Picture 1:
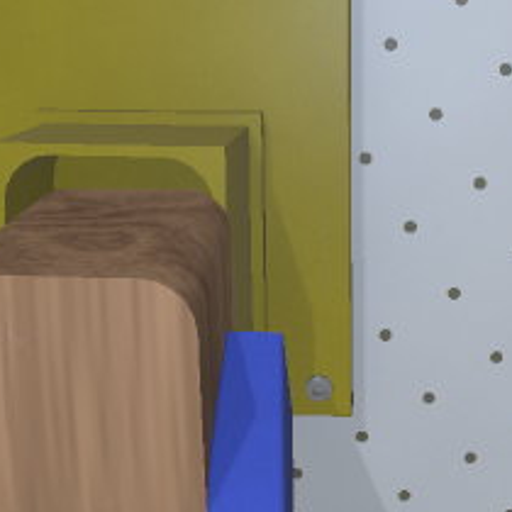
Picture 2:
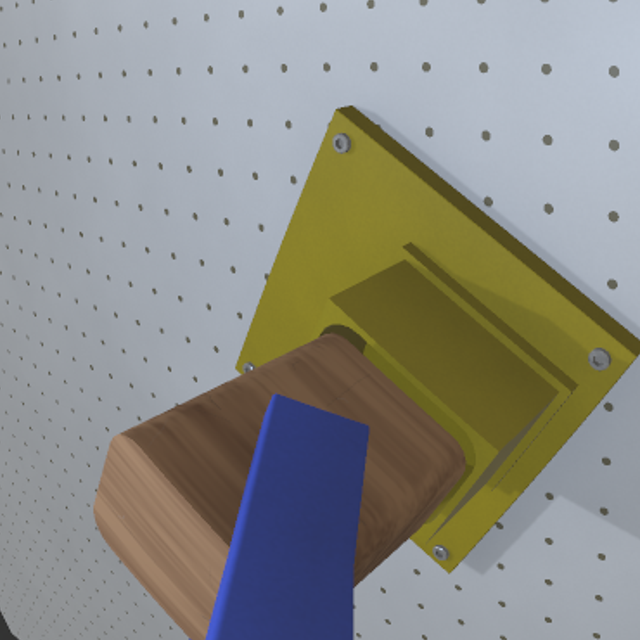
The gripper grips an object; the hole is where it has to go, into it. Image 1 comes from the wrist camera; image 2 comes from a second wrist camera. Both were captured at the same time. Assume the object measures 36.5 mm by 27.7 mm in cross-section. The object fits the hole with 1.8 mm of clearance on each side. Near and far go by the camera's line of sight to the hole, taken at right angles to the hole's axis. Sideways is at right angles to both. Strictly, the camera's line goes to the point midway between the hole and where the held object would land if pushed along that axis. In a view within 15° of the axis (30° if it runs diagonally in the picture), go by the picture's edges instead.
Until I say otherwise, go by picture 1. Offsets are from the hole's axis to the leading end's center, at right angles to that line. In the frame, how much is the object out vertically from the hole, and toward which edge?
2 mm, toward the bottom edge

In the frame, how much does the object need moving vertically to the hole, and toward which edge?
2 mm, toward the top edge

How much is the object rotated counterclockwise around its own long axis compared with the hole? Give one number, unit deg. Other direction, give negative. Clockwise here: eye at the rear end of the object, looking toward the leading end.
0

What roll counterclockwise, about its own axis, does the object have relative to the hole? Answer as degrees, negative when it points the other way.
0

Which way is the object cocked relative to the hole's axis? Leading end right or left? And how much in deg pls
Left, 5 deg

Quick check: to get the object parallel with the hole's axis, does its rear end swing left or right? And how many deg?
Left, 5 deg

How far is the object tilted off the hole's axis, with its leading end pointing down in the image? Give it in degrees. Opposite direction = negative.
0
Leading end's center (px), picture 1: (132, 319)
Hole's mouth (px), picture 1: (110, 293)
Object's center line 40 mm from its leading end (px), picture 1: (77, 426)
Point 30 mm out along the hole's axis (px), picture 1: (48, 357)
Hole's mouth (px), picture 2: (377, 428)
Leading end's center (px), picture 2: (368, 436)
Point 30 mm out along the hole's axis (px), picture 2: (274, 504)
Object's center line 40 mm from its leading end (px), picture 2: (217, 538)
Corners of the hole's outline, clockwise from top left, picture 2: (331, 309), (488, 451), (422, 535), (287, 407)
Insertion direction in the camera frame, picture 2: [0.50, -0.28, 0.82]
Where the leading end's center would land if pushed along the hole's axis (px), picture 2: (392, 418)
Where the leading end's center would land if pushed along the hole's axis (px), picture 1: (144, 304)
